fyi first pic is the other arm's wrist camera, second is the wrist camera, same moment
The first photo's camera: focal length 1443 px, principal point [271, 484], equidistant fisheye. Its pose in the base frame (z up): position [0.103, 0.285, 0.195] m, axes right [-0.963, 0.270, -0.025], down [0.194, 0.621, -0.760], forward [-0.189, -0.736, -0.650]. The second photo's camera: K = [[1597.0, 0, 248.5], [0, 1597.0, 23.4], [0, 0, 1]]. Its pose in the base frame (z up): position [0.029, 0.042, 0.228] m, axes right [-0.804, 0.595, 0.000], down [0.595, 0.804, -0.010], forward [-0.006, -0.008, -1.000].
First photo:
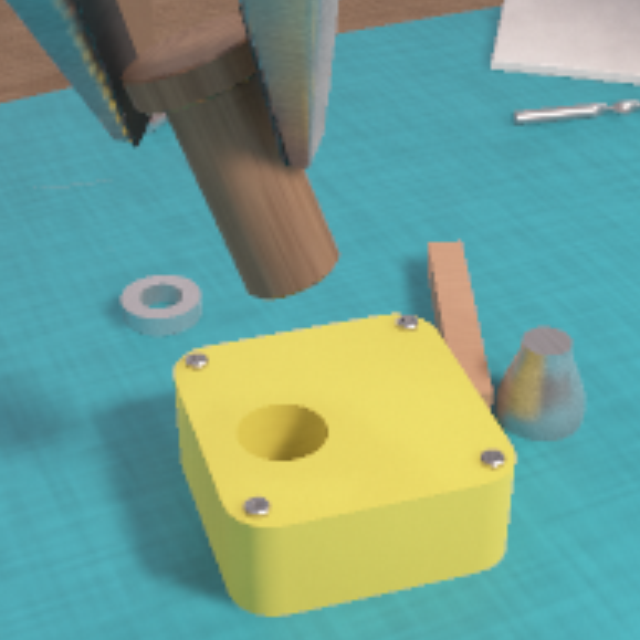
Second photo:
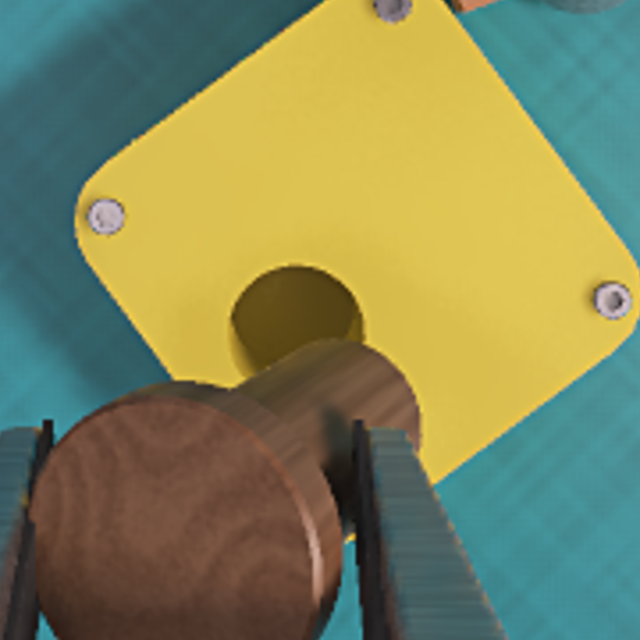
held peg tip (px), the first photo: [294, 274]
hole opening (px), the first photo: [282, 431]
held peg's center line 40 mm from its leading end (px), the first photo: [204, 71]
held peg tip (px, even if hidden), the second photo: [343, 420]
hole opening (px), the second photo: [296, 334]
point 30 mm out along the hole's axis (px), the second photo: [304, 384]
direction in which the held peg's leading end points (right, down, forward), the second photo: [0.37, -0.01, 0.93]
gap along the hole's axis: 37 mm
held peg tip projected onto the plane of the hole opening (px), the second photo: [326, 350]
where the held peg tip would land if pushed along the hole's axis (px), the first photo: [297, 442]
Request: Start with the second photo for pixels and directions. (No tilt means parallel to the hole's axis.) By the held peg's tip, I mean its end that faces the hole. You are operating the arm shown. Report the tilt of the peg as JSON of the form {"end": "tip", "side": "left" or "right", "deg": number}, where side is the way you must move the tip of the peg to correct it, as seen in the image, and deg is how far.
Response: {"end": "tip", "side": "left", "deg": 21.5}
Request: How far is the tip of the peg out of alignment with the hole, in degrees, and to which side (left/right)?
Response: 21.5 degrees, right
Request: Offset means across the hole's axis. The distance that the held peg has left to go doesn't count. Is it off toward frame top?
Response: No
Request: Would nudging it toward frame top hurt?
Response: No
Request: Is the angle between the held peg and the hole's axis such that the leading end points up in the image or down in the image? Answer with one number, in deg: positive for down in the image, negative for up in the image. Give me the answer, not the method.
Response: -1.2
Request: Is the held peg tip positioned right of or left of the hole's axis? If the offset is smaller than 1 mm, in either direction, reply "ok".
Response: right
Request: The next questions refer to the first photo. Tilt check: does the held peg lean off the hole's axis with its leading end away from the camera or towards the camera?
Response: towards
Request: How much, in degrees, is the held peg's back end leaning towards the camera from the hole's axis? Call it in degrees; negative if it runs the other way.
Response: -6.8
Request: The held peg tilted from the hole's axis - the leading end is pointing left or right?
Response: right
